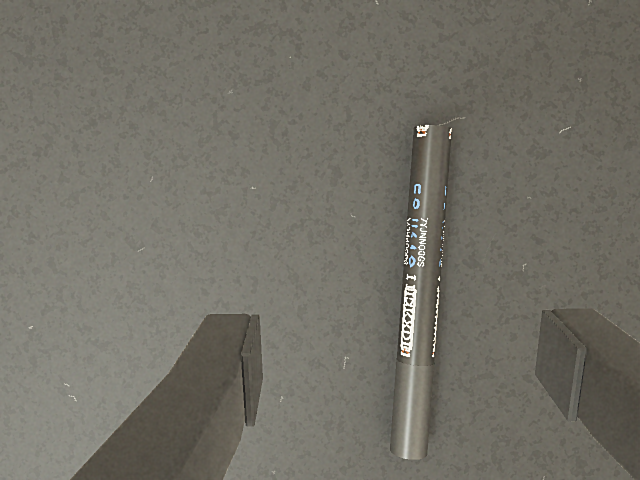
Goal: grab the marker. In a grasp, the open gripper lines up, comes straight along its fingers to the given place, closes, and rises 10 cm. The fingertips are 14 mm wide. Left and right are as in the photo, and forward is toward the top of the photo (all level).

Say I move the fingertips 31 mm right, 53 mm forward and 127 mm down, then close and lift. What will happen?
It's held firmly, and lifts cleanly.

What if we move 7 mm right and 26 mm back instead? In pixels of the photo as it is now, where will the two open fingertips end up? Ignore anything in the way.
(297, 475) and (570, 471)
